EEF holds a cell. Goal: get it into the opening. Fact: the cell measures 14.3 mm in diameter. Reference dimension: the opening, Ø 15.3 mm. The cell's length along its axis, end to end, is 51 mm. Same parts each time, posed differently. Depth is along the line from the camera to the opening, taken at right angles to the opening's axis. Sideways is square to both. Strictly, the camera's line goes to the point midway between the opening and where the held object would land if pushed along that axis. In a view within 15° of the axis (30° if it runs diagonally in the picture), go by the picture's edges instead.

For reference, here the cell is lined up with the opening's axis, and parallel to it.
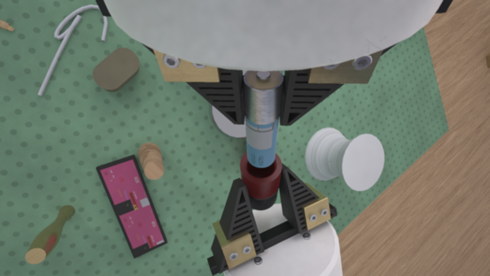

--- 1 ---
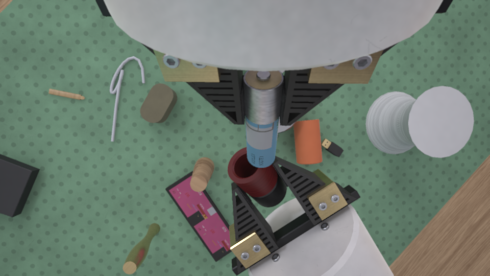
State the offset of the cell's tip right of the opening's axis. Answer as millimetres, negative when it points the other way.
9.0
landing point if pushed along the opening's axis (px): (264, 160)

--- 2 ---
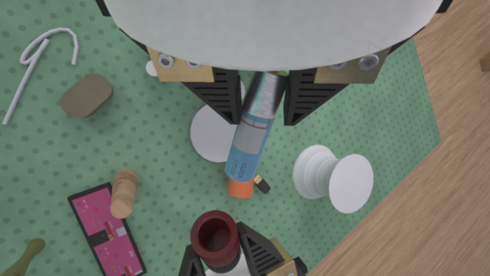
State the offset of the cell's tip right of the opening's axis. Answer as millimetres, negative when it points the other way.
18.1
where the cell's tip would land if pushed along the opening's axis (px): (240, 190)

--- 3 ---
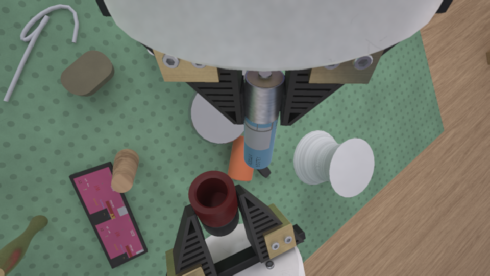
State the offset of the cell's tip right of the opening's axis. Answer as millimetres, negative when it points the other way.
24.9
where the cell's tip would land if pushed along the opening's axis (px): (257, 160)

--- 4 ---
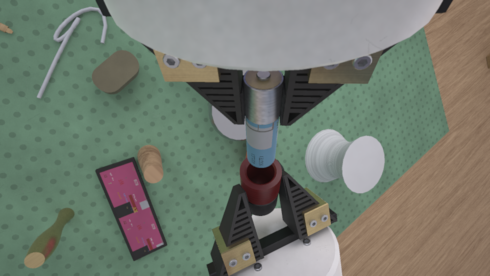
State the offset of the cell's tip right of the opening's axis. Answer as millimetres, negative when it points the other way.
0.1
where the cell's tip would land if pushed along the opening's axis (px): (260, 165)

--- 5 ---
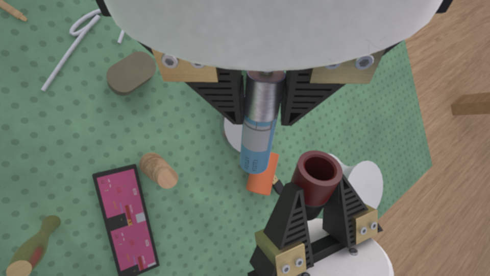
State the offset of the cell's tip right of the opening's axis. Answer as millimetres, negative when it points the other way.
-31.8
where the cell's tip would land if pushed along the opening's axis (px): (253, 163)

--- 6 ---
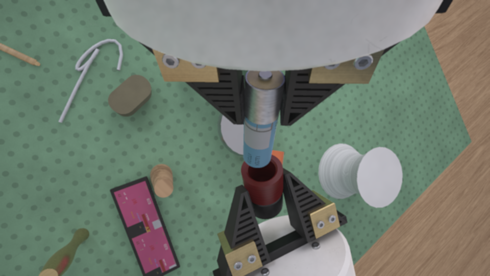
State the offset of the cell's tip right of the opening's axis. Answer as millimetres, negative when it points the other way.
-1.7
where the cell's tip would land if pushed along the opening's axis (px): (258, 167)

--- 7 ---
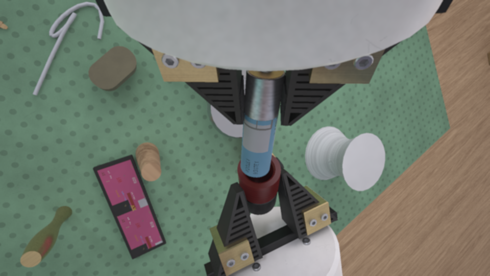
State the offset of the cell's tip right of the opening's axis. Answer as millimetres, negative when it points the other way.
-2.0
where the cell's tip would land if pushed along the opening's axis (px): (255, 173)
